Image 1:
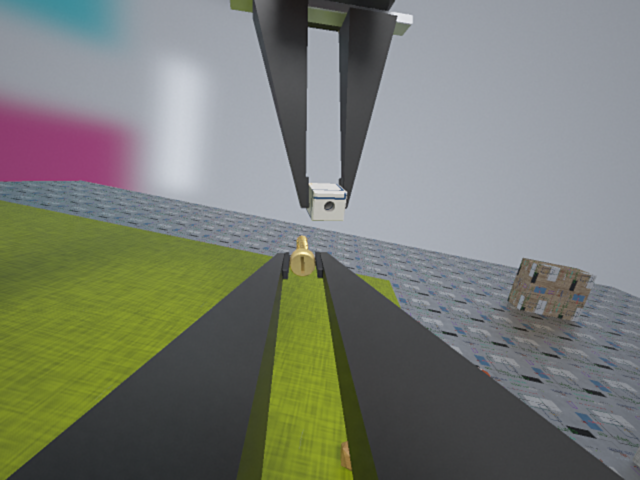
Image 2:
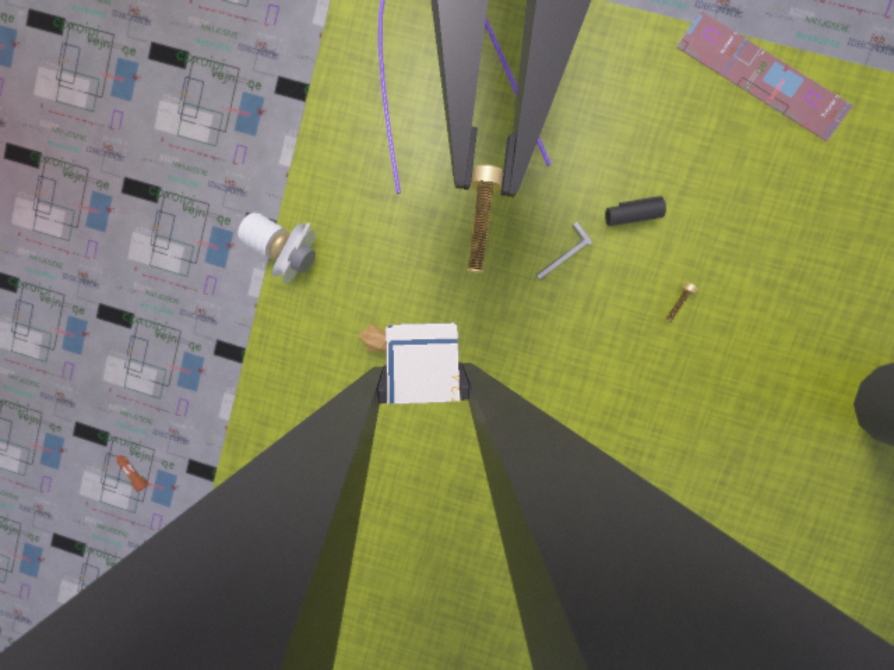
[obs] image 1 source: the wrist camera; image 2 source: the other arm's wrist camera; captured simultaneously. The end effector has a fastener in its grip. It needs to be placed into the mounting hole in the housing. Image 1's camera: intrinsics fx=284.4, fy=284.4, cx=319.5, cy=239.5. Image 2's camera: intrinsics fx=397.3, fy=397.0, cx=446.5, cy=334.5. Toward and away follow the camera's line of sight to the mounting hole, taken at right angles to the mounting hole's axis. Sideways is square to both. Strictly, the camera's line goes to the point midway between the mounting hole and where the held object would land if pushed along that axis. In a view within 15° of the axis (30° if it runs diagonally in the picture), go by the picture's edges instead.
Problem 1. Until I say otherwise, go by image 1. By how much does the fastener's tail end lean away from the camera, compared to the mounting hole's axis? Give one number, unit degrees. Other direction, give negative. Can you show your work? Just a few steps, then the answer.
If it were straight, the fastener would be seen about 26° from end-on
It's seen about 17° from end-on
Its tail end leans 26 - 17 = 9° towards the camera, so its tip points away from the camera
Answer: -9
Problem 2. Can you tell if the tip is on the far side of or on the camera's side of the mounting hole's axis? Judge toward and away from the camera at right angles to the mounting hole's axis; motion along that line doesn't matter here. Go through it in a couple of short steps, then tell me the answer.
Image 1: tip at (302, 240), mounting hole at (329, 206)
Image 2: tip at (475, 271), mounting hole at (422, 327)
Let g be the gap along the axis, d the offset away from image 1's camera, and s the offset to the right in image 1
s ≈ -23.2 mm
In image 1 it looks 5.5 mm out along the axis: 0.38 g + 0.91 d + 0.16 s = 5.5
In image 2 it looks 19.0 mm out along the axis: 1.0 g - 0.09 d + 0.05 s = 19.0
Solving: g = 20.3 mm, d = 1.6 mm
Answer: far side
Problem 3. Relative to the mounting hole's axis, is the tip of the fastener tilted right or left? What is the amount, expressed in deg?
4° right
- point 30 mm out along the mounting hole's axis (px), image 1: (343, 224)
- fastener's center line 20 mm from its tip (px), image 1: (302, 252)
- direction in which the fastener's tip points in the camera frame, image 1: [-0.07, -0.30, 0.95]
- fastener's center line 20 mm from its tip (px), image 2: (482, 214)
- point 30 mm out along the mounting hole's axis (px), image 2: (419, 233)
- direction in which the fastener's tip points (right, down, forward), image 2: [-0.12, 0.99, 0.03]
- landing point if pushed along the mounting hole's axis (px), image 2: (477, 329)
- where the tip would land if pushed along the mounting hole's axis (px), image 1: (297, 226)
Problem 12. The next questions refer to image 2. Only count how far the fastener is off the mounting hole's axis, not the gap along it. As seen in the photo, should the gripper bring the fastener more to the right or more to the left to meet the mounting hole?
It should bring it more to the left.
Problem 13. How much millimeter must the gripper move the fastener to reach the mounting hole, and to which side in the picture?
18.2 mm to the left
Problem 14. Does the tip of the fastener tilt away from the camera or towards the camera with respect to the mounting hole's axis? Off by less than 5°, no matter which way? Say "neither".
away
